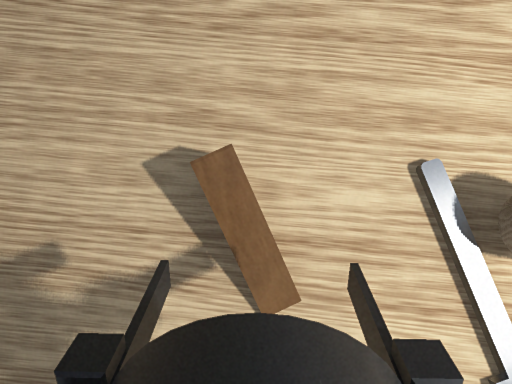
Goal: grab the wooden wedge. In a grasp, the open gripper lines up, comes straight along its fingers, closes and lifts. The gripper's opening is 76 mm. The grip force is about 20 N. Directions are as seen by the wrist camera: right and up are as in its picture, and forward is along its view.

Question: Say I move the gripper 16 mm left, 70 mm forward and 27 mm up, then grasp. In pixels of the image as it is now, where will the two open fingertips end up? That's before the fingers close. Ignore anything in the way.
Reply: (170, 204) and (292, 205)

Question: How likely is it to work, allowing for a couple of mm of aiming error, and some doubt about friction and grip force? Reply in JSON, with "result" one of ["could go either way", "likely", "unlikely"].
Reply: {"result": "likely"}

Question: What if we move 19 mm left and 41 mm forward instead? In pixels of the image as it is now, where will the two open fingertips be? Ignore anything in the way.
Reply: (152, 255) and (293, 257)

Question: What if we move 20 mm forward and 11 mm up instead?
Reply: (179, 240) and (337, 242)
